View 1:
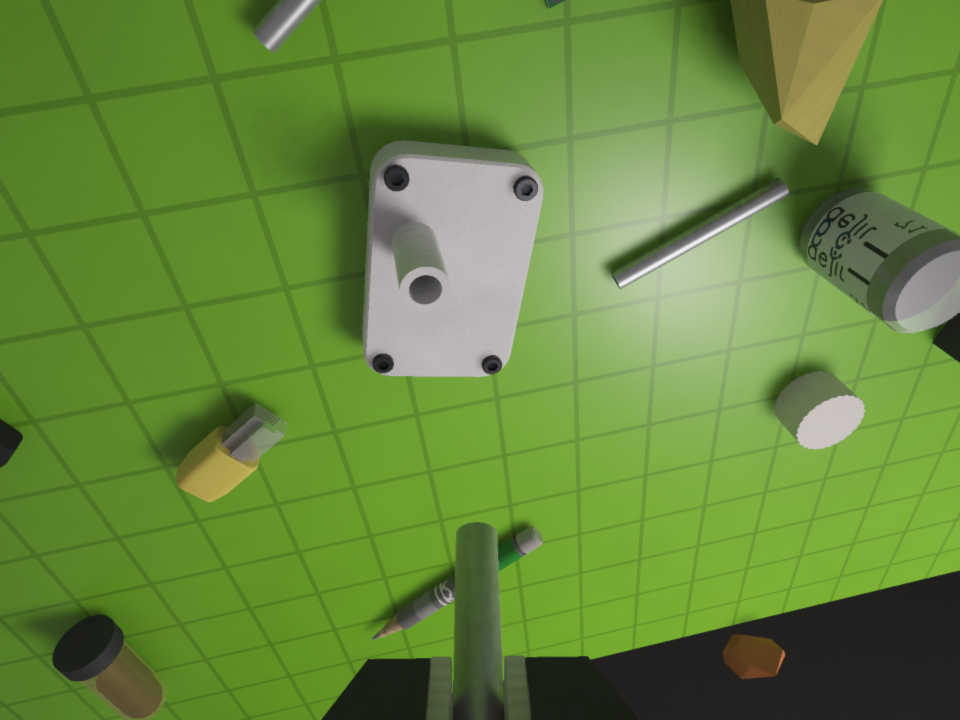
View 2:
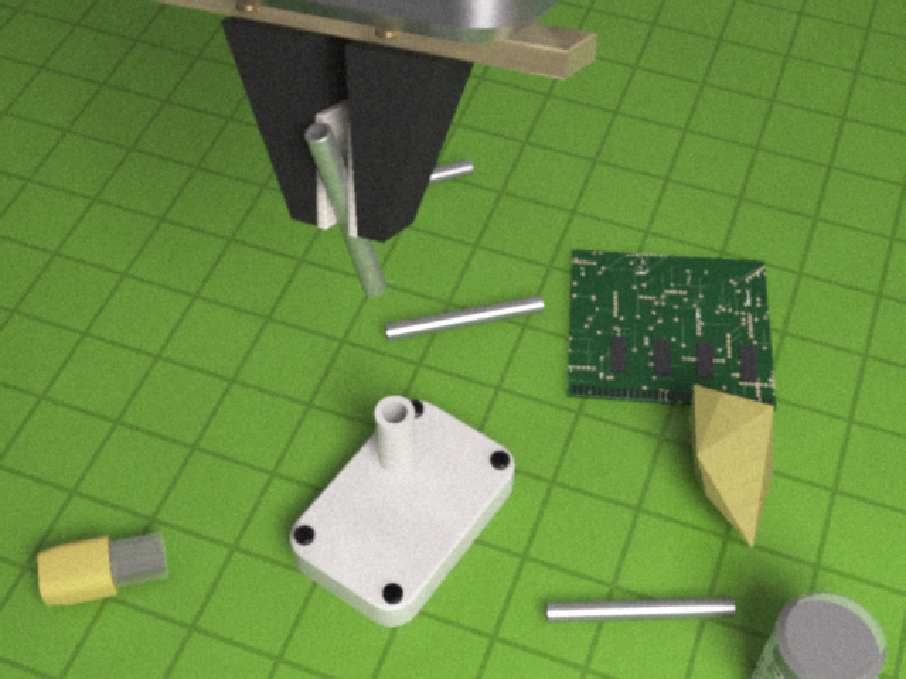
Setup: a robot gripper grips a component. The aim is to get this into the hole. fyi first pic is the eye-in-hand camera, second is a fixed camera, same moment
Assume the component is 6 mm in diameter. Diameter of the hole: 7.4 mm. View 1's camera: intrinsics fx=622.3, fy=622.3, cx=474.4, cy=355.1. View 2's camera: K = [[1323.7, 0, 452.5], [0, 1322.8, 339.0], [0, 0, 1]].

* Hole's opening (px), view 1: (425, 290)
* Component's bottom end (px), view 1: (476, 534)
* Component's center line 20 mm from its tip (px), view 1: (478, 676)
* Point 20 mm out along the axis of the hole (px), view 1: (437, 339)
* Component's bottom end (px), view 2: (374, 287)
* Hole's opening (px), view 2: (394, 412)
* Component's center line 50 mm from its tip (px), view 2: (321, 142)
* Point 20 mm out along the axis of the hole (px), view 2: (392, 372)
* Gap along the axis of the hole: 63.1 mm
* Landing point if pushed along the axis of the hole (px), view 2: (385, 427)
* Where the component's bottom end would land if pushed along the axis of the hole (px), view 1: (426, 311)

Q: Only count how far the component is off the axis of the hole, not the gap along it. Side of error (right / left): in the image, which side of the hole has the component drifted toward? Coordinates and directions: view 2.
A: Left

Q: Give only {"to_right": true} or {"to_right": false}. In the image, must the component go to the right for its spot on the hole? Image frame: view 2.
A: {"to_right": true}

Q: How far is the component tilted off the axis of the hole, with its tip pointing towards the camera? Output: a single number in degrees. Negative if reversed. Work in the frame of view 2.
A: 1

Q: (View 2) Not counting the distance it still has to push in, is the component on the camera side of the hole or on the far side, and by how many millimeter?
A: On the camera side, 4.8 mm.

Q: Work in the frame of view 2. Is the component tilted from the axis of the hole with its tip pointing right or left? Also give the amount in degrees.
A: Right, 10°

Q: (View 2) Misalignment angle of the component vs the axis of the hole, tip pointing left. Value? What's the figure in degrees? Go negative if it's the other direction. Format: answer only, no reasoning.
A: -10
